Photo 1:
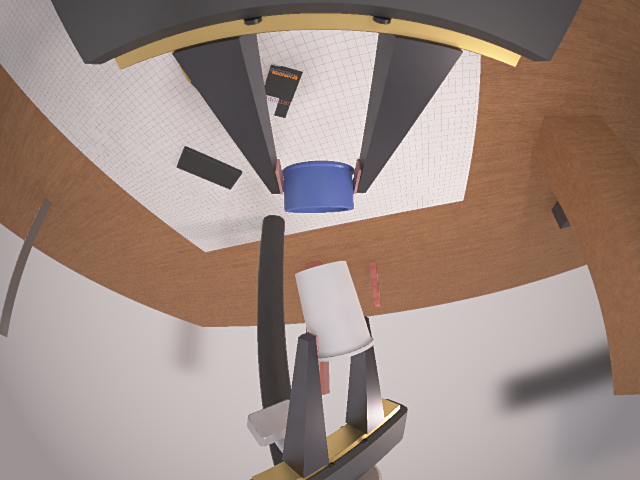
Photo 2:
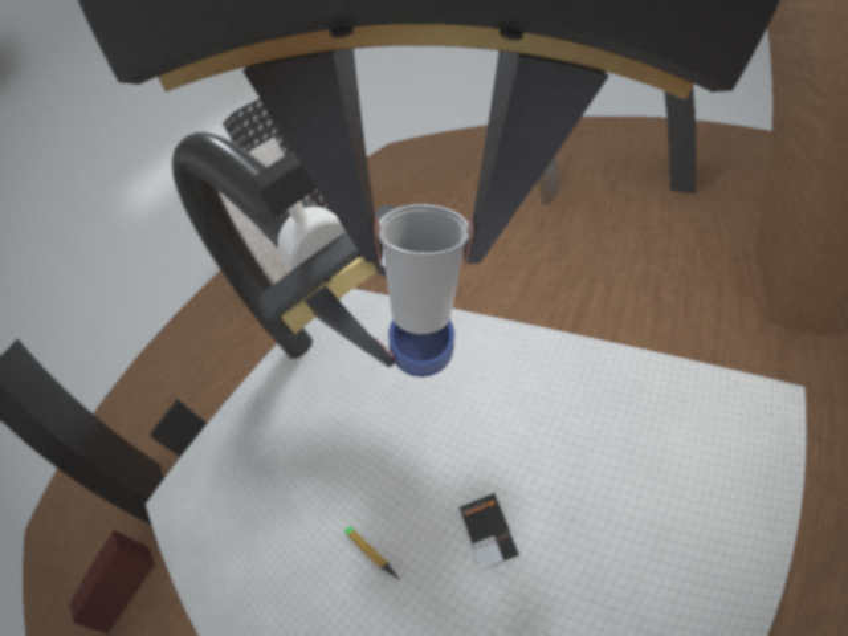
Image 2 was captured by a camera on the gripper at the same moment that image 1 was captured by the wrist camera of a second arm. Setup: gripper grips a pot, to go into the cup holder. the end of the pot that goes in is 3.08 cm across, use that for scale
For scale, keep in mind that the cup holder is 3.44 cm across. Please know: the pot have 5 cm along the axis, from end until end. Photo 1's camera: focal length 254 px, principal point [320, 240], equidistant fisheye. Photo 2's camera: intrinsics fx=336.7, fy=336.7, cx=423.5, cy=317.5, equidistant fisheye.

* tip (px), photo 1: [320, 268]
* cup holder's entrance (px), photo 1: [319, 210]
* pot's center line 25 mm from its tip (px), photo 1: [331, 309]
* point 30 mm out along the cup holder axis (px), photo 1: [320, 261]
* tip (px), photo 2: [421, 310]
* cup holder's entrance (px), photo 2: [421, 333]
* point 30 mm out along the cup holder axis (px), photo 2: [421, 313]
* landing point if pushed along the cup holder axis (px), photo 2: [421, 333]
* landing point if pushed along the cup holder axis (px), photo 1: [318, 210]
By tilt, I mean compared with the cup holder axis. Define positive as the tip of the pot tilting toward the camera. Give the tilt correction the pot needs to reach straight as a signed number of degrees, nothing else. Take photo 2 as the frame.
-19
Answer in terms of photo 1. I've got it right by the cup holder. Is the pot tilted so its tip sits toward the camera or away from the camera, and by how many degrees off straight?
Tip away from the camera, 14°
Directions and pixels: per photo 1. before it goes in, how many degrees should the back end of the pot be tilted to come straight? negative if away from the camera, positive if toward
-14°
